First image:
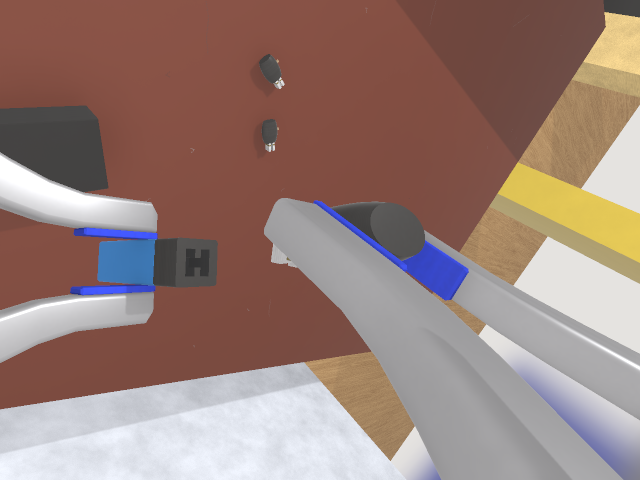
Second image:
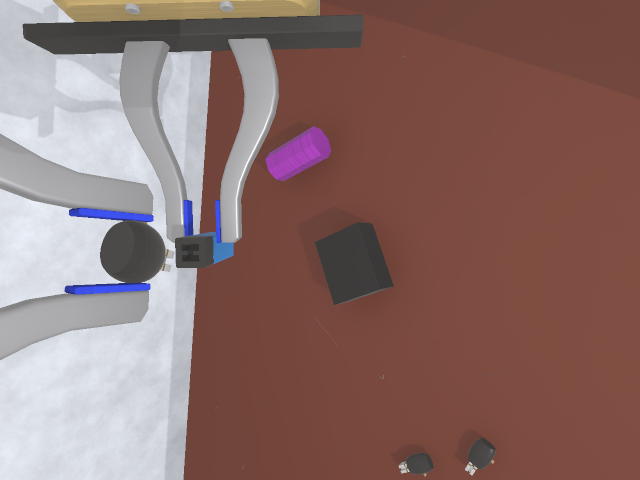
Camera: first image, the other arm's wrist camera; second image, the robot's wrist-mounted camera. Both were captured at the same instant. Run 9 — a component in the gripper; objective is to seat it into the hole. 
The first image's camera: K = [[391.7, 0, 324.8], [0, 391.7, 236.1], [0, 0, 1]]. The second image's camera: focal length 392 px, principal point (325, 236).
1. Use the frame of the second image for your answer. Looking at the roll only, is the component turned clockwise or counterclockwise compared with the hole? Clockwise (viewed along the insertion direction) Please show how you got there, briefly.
Across its leading end, its midline runs from (160, 270) to (165, 250)
Matched to the hole, that would run from (162, 270) to (163, 250)
So it's rolled about 10° clockwise
Answer: clockwise
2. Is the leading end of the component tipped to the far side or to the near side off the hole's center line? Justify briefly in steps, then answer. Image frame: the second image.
Leading end at (162, 260)
20 mm back along its center line: (133, 251)
If it were straight, that would be at (127, 270)
The difference has a component of 10.4 px to the near side
At about 3.8 px/mm, that's 10.4 / 3.8 = 2.7 mm
Its rear end leans asin(2.7 / 20) = 8° that way, so its leading end points to the far side
Answer: far side
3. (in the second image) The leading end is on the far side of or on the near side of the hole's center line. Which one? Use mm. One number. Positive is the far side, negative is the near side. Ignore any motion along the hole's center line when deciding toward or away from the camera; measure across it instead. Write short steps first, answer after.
The second image: leading end at (162, 260), hole at (190, 252)
The first image: leading end at (285, 249), hole at (197, 262)
Let g be the gap along the axis, d the offset away from the second image's camera, and s the offset downward in the second image
s ≈ -0.2 mm
In the second image it looks 8.3 mm out along the axis: 0.38 g + 0.93 d = 8.3
In the first image it looks 16.4 mm out along the axis: 0.59 g + 0.22 d + 0.78 s = 16.4
Solving: g = 29.2 mm, d = -3.0 mm
Answer: -3.0
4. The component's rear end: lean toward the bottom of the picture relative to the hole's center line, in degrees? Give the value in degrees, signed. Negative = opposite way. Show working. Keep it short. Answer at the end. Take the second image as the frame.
Leading end at (162, 260)
20 mm back along its center line: (133, 251)
If it were straight, that would be at (127, 270)
The difference has a component of 16.0 px toward the top of the picture
At about 3.93 px/mm, that's 16.0 / 3.93 = 4.1 mm
Its rear end leans asin(4.1 / 20) = 12° that way, so its leading end points toward the bottom of the picture
Answer: -12
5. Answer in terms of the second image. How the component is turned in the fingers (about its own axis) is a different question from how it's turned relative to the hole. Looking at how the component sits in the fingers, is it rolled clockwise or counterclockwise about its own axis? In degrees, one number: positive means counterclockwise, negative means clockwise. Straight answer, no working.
-9
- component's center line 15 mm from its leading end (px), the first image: (336, 240)
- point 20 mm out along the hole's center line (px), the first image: (255, 263)
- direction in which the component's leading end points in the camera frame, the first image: [-0.65, 0.12, 0.75]
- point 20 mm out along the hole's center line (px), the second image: (167, 259)
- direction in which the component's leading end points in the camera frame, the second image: [-0.04, 0.17, 0.99]
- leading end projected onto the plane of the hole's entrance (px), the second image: (197, 250)
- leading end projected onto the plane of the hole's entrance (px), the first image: (194, 250)
